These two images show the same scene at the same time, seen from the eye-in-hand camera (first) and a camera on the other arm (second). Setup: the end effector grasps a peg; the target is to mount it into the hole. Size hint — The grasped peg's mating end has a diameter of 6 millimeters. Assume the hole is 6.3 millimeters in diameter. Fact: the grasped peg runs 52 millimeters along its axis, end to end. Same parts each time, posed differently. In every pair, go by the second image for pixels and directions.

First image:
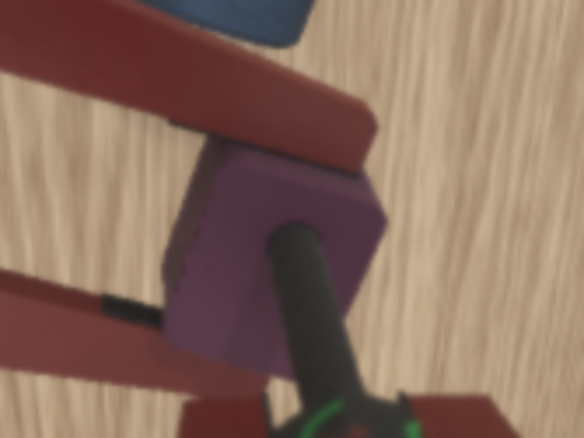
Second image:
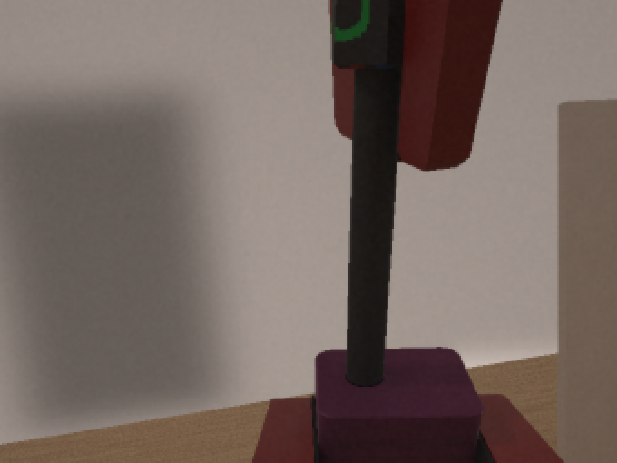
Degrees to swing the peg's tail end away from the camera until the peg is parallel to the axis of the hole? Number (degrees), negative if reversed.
0
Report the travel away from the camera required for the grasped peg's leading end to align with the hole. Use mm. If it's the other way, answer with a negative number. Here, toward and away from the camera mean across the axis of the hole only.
0
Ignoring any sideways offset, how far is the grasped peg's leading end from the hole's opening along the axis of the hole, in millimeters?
0 mm

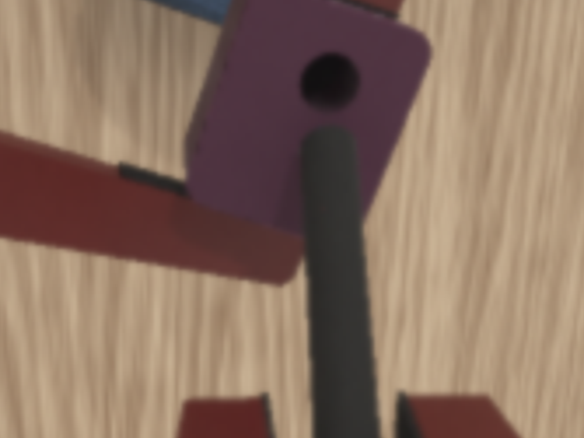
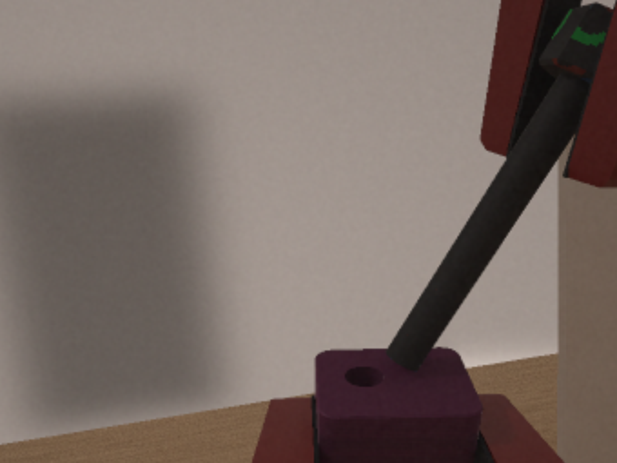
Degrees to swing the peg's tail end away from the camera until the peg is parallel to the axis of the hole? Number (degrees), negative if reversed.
-12
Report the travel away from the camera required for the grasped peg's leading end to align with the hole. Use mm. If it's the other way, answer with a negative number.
-3
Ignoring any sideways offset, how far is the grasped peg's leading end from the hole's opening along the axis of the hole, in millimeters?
2 mm

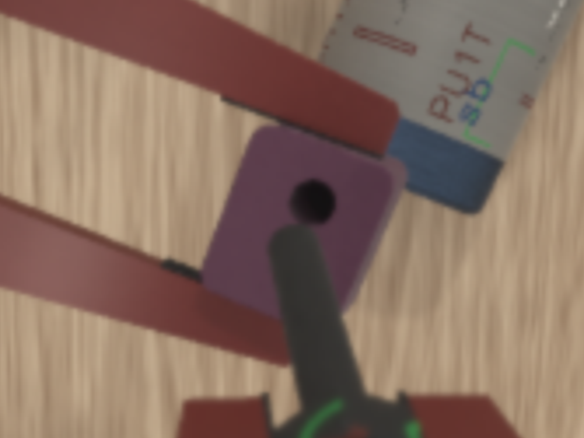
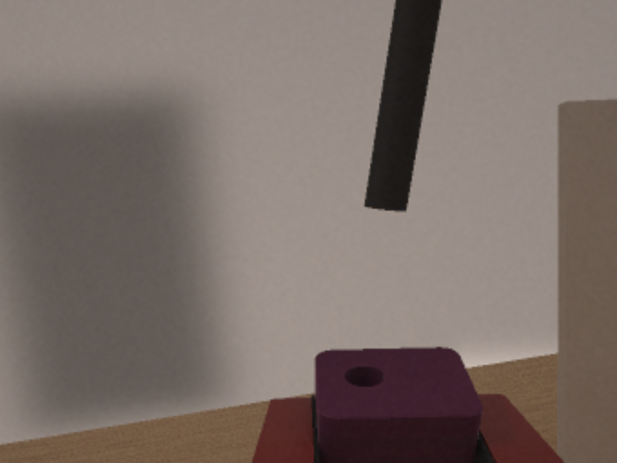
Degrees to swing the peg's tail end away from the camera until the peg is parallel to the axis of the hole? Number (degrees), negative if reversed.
-21
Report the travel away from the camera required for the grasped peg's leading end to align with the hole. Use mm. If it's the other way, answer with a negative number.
-3
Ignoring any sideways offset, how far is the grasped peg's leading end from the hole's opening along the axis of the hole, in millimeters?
26 mm
